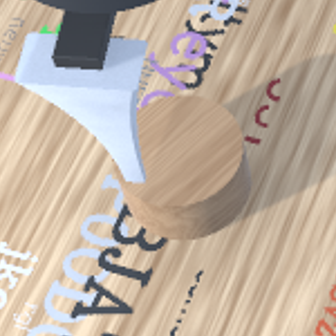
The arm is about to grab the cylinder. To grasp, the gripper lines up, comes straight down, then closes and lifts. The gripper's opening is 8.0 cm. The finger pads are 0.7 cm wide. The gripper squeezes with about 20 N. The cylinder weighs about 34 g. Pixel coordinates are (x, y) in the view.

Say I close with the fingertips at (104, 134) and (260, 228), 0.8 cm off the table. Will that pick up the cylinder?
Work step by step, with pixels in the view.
Way in: clear.
The fingers overlap it by 2.0 cm from their tips.
Width at the pads: 5.0 cm
Once gripped, the pads press on it head-on.
Weight: about 34 g
Center of mass: (183, 167), 0.3 cm horizontally from the middle of where it's gripped
The pads can hold that.
Answer: Yes.
